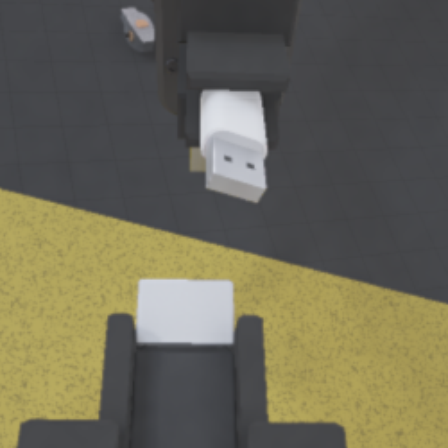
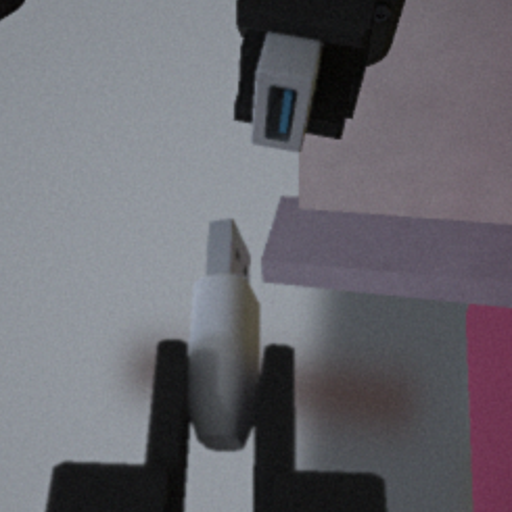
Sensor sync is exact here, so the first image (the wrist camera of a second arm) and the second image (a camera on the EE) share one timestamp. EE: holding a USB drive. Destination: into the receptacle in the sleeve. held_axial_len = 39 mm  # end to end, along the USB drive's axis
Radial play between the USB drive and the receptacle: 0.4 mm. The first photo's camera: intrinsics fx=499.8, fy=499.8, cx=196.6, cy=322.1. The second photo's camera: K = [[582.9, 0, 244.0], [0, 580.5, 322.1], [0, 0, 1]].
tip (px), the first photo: x=236, y=188
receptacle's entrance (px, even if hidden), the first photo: x=185, y=291
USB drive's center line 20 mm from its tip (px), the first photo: x=232, y=130
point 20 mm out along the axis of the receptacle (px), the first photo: x=187, y=209
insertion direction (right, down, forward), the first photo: [-0.01, 0.91, -0.42]
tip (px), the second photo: x=230, y=238
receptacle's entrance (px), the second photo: x=279, y=115
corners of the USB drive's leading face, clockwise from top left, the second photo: x=208, y=220, x=233, y=217, x=250, y=255, x=228, y=258
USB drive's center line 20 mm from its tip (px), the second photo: x=226, y=335
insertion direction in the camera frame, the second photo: [0.20, -0.86, 0.47]
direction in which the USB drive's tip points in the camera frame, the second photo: [0.03, -0.89, 0.46]
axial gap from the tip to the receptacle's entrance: 22 mm
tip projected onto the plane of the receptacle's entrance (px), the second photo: x=253, y=150
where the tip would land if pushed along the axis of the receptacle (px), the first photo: x=239, y=282
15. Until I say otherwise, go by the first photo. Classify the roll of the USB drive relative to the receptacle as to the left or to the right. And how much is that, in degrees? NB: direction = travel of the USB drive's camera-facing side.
18° right
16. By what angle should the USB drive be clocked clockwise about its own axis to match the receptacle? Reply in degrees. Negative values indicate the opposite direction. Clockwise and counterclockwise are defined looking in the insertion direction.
18
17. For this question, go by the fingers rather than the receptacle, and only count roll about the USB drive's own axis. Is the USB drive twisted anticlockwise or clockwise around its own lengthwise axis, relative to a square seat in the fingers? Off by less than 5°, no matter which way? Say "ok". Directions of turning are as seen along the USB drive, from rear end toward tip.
anticlockwise
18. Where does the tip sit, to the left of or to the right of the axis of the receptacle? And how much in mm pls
10 mm right
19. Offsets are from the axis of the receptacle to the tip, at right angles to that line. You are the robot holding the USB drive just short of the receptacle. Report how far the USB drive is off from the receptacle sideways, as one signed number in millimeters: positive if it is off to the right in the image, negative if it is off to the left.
+10 mm
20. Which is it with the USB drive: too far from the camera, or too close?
Too close to the camera, 4 mm.
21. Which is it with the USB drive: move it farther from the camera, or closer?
Move it farther from the camera, 4 mm.
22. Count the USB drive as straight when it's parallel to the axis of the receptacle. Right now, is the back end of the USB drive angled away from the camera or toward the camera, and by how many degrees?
Away from the camera, 10 degrees
